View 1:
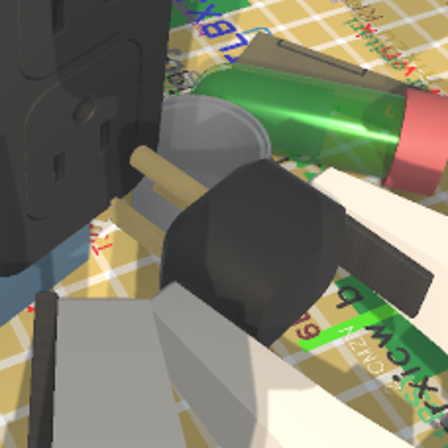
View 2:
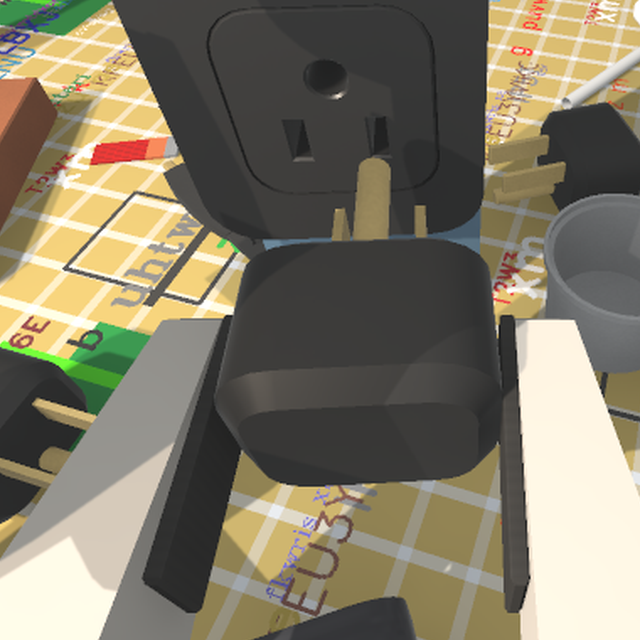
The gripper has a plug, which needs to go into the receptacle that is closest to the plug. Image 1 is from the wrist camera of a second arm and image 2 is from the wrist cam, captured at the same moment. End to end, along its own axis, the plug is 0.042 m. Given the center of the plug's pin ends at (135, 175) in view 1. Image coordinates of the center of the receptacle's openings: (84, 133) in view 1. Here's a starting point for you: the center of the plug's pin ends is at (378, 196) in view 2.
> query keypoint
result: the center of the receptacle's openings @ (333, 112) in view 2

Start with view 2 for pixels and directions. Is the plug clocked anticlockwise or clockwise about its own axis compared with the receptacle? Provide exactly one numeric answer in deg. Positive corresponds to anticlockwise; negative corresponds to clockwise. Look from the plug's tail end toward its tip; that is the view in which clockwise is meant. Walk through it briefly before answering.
Across its tip, its midline runs from (333, 198) to (424, 194)
Matched to the receptacle, that would run from (333, 198) to (424, 194)
So it's rolled about 0°
Answer: 0
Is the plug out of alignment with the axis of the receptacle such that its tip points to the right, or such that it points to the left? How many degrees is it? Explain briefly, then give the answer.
Tip at (378, 196)
30 mm back along its center line: (370, 361)
If it were straight, that would be at (370, 361)
The difference has a component of 0.0 px to the right
At about 8.01 px/mm, that's 0.0 / 8.01 = 0.0 mm
Its tail end leans asin(0.0 / 30) = 0° that way
Answer: 0°
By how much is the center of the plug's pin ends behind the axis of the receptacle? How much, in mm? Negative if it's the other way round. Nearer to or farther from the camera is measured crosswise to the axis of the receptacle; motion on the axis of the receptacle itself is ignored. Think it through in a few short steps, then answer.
View 2: tip at (378, 196), receptacle at (333, 112)
View 1: tip at (135, 175), receptacle at (84, 133)
Let g be the gap along the axis, d the offset away from view 2's camera, and s the offset to the right in view 2
s ≈ 8.0 mm
In view 2 it looks 11.4 mm out along the axis: 0.6 g + 0.8 d - 0.05 s = 11.4
In view 1 it looks 13.2 mm out along the axis: 0.86 g + 0.34 d + 0.38 s = 13.2
Solving: g = 8.5 mm, d = 8.4 mm
Answer: 8.4
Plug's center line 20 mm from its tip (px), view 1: (210, 228)
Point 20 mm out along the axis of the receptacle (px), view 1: (160, 186)
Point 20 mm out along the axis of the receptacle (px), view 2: (321, 204)
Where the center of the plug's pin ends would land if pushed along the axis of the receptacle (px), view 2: (380, 160)
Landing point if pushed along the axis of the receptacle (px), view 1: (105, 153)
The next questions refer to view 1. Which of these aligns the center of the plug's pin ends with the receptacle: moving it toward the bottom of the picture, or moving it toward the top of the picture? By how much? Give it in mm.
1.0 mm up
